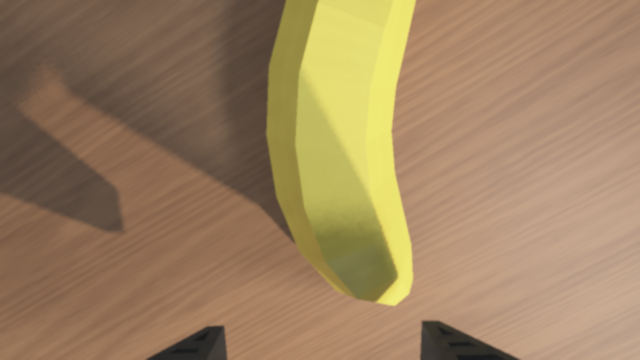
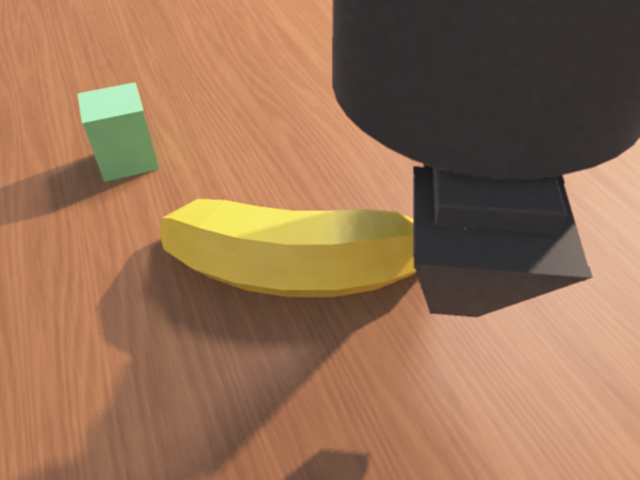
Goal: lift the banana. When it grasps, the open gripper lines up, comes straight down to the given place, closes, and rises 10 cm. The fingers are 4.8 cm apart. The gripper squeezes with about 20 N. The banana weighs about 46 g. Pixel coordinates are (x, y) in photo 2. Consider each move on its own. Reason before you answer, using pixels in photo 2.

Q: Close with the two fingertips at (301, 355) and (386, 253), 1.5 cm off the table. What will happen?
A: Way in: a finger hits the banana at (371, 223).
Answer: A finger hits the banana on the way in.

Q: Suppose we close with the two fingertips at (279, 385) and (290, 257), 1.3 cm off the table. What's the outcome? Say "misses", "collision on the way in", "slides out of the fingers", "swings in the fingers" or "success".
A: Way in: a finger hits the banana at (289, 222).
Answer: collision on the way in

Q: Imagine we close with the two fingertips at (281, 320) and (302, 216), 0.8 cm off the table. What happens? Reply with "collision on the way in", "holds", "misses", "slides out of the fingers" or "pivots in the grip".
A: Way in: clear.
The fingers overlap it by 1.8 cm from their tips.
Width at the pads: 3.0 cm
Once gripped, the pads press on it head-on.
Weight: about 46 g
Center of mass: (292, 247), 0.4 cm horizontally from the middle of where it's gripped
The pads can hold that.
Answer: holds
